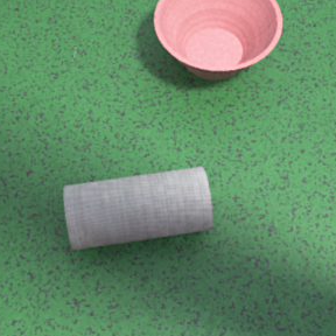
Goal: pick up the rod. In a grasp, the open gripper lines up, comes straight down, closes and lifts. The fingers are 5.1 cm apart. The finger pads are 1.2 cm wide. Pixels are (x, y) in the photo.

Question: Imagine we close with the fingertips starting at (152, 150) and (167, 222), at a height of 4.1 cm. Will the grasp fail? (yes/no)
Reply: yes
